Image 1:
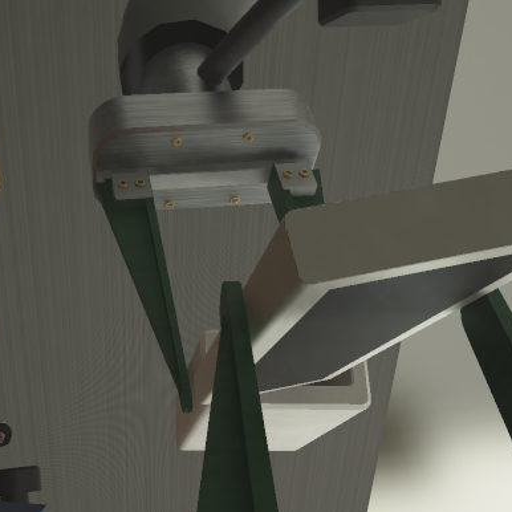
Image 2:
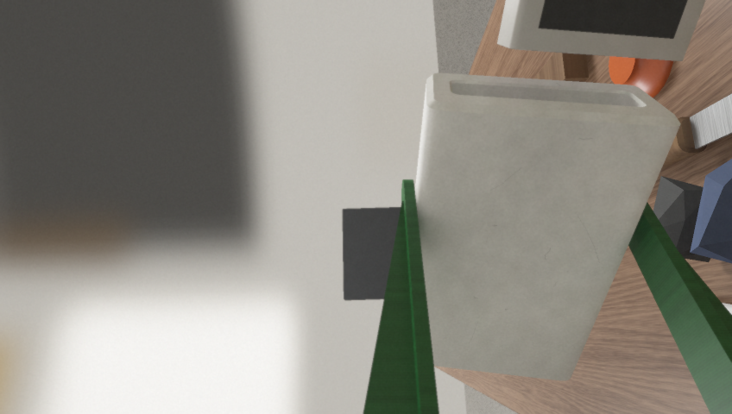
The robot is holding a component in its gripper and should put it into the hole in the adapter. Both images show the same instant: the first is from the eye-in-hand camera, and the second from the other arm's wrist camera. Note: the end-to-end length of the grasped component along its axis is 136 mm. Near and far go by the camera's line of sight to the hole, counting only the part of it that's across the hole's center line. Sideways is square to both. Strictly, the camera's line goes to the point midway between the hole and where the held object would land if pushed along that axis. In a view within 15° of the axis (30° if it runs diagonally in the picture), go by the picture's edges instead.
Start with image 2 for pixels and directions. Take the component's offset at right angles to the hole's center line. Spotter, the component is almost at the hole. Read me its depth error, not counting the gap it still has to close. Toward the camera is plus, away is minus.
-8.1 mm
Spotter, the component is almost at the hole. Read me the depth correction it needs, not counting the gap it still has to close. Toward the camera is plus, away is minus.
+8.1 mm
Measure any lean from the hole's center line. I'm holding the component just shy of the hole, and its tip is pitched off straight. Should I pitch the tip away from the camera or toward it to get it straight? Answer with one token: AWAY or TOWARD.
AWAY
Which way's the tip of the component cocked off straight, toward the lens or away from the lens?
Toward
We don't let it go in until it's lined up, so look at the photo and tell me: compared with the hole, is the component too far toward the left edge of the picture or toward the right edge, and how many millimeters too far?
Toward the right edge, 8.1 mm
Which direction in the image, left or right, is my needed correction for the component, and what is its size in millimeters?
Left, 8.1 mm
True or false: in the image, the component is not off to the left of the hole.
True
